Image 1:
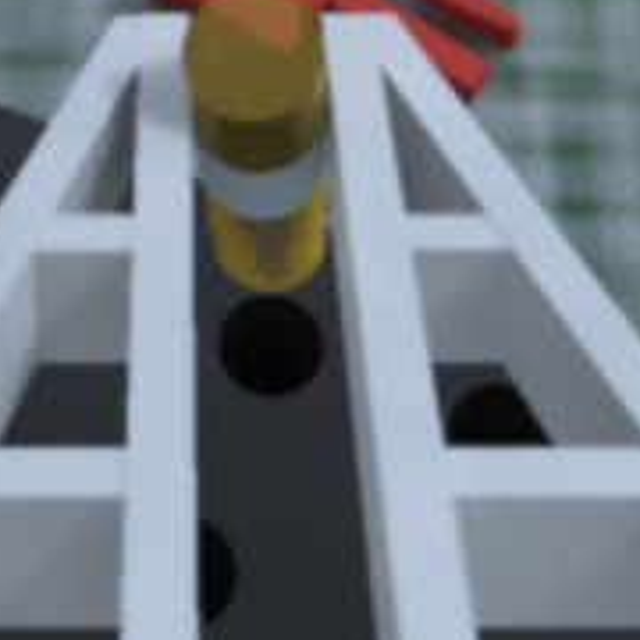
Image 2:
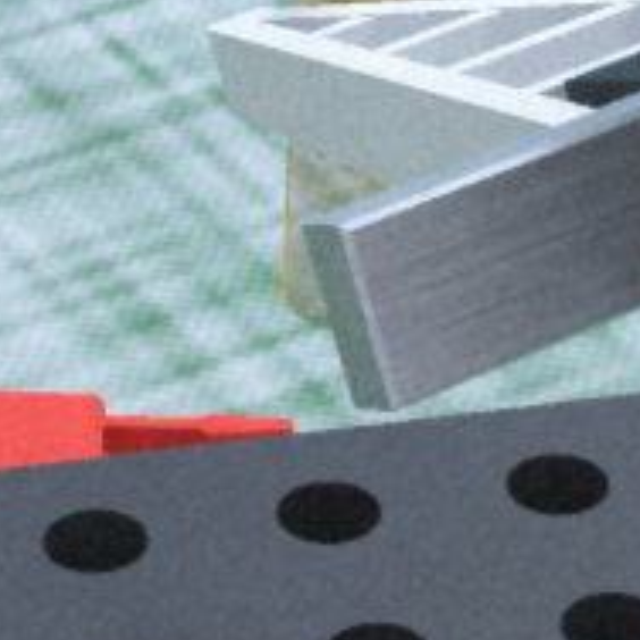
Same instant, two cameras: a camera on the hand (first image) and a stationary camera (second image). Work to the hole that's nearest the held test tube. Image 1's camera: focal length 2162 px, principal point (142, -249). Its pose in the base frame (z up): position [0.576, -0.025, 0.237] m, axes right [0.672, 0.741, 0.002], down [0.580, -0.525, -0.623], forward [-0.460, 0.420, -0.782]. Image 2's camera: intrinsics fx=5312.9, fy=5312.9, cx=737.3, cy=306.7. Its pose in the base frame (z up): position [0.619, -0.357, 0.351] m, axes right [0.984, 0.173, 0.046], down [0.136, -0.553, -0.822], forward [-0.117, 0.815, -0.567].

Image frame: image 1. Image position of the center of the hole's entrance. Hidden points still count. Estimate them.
(270, 345)

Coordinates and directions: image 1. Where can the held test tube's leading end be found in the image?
(270, 238)

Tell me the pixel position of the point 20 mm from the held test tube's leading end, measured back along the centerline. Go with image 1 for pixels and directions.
(262, 164)

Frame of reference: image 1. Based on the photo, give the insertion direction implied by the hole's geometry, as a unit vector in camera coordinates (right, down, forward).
[0.00, 0.62, 0.78]

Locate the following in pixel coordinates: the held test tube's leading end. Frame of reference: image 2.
(331, 294)

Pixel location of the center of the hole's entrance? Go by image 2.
(328, 512)

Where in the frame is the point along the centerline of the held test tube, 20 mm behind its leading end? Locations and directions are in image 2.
(339, 138)

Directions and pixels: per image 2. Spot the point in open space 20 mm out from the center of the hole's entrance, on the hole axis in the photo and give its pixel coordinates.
(329, 341)

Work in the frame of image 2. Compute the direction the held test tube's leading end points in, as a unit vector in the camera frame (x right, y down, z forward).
[-0.09, 0.70, 0.71]

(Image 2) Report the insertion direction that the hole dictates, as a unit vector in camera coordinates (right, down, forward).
[-0.05, 0.82, 0.57]

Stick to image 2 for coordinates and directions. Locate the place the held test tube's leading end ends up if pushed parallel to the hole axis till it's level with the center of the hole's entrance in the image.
(330, 530)

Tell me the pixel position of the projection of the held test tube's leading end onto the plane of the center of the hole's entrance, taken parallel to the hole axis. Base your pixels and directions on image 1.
(256, 370)

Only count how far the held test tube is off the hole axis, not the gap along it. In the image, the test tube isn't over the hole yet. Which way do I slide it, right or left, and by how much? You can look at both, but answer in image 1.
Right, 1 mm

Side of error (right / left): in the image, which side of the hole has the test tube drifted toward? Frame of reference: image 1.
Left

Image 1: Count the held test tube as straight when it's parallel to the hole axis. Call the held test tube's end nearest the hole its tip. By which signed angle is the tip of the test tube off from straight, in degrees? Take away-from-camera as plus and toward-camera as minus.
+11°

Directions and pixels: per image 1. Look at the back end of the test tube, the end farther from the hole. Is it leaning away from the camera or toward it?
Toward it

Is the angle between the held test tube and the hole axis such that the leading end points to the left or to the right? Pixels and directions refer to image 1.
Right

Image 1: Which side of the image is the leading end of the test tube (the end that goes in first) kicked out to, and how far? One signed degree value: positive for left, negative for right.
-3°

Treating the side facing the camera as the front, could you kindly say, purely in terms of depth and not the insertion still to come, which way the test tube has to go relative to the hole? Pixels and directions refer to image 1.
Toward the back
